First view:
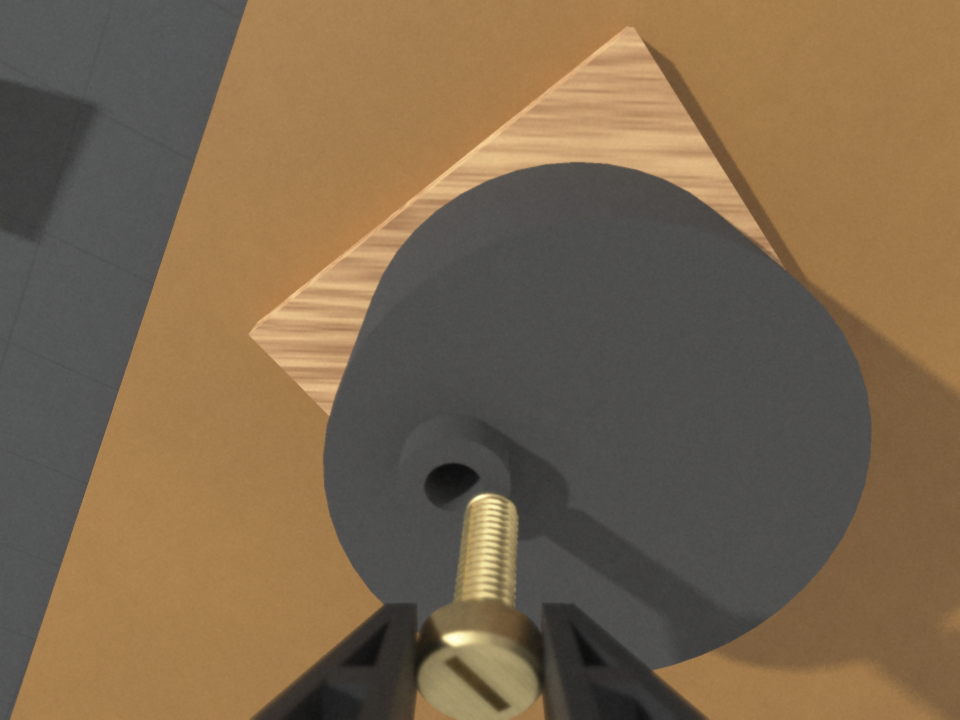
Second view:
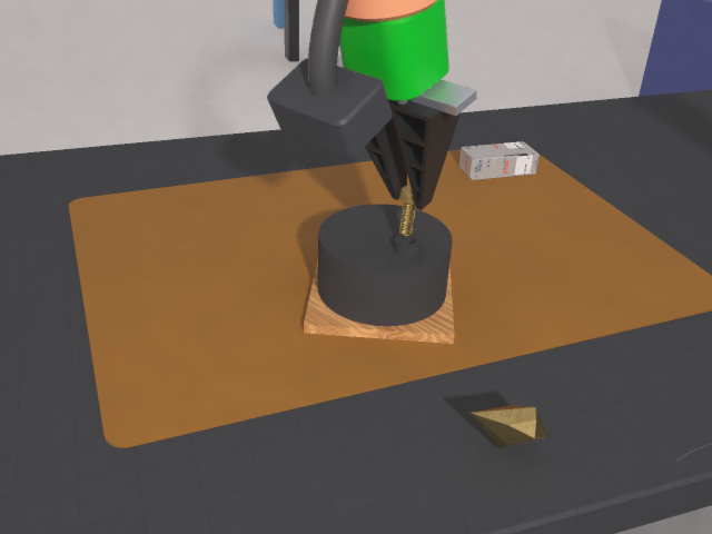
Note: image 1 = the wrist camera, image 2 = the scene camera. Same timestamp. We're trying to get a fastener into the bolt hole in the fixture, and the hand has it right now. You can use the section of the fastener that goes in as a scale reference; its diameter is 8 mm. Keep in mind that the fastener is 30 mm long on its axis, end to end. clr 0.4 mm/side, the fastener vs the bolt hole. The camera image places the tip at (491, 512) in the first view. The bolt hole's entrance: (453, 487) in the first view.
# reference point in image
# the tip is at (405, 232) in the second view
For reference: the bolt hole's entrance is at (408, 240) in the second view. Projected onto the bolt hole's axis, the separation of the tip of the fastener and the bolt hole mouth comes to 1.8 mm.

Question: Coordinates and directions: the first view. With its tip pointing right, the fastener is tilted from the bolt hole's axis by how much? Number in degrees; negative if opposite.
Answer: 4

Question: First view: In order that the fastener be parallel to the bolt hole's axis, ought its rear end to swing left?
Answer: No

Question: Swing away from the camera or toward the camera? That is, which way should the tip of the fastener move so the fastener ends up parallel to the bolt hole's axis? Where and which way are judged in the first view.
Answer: Away

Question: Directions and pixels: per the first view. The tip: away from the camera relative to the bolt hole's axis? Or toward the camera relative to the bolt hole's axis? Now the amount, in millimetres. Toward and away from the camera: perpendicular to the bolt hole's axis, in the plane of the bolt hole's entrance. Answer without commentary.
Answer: Away, 3 mm
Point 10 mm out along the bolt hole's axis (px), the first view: (451, 530)
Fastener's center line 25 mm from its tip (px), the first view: (480, 650)
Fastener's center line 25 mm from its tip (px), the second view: (411, 197)
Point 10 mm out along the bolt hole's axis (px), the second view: (409, 226)
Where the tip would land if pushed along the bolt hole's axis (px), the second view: (404, 235)
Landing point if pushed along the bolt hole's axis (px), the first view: (491, 505)

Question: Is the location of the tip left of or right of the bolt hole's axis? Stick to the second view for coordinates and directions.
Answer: Left

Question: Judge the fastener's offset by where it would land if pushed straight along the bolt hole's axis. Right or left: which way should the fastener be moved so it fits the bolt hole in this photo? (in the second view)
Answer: right
